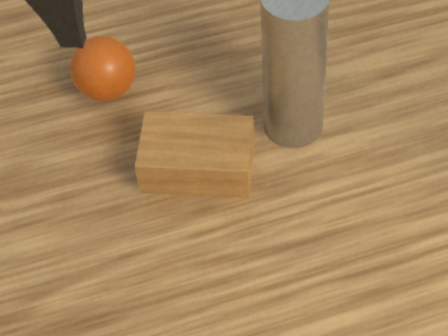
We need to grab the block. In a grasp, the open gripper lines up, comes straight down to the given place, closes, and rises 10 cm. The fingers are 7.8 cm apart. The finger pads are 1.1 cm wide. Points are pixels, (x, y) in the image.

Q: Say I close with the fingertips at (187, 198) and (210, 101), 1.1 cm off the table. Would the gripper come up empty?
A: No
